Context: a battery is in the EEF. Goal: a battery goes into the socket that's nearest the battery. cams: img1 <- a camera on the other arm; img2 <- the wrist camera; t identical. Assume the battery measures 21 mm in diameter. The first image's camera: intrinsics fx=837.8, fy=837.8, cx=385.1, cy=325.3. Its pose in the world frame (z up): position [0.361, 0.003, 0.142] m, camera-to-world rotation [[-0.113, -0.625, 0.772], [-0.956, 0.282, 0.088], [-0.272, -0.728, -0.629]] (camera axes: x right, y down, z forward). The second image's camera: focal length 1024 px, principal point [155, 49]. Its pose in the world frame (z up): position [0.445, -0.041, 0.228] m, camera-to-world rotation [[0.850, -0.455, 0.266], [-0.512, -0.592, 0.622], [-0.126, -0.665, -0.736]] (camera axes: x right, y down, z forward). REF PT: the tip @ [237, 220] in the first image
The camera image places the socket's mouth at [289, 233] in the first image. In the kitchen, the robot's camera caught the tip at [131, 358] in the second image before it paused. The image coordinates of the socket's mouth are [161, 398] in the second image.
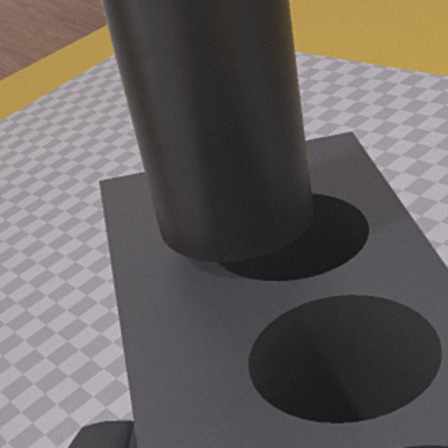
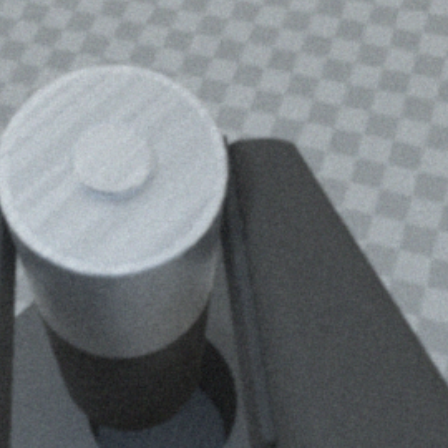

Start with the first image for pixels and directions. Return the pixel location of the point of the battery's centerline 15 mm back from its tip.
[219, 119]

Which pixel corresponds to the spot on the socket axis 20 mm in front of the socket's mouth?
[270, 101]

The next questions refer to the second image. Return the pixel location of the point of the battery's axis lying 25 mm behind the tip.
[126, 308]

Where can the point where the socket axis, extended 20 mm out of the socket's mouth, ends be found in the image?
[161, 366]

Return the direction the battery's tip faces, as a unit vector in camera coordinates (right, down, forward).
[0.01, 0.51, 0.86]

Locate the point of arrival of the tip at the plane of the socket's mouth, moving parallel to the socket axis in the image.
[131, 364]

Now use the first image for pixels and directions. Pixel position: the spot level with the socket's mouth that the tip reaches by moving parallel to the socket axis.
[242, 242]

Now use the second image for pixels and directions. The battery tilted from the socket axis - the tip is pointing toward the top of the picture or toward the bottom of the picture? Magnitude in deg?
0°

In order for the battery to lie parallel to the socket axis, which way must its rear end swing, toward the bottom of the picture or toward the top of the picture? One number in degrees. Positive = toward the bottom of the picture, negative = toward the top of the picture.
0

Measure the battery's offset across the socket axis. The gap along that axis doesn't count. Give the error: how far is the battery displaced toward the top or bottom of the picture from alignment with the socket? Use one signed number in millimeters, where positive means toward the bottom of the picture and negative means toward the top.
-5.1 mm

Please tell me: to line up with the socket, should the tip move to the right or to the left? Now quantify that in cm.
0.45 cm right

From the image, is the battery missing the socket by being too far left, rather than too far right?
Yes

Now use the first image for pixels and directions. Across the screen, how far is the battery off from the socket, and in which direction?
6.8 mm to the left
